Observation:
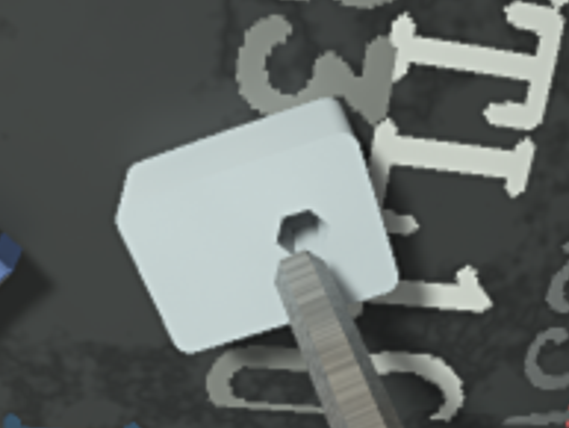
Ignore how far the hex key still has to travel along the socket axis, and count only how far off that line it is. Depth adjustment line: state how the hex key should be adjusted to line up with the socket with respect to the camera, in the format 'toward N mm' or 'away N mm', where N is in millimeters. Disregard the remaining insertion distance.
toward 4.0 mm
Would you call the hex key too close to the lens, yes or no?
No
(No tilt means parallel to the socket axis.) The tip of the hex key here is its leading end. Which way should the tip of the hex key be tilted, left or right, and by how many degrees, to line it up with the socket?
Right, 9 degrees
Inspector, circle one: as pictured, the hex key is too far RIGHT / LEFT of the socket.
Left
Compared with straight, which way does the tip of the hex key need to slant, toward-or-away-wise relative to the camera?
Away from the camera
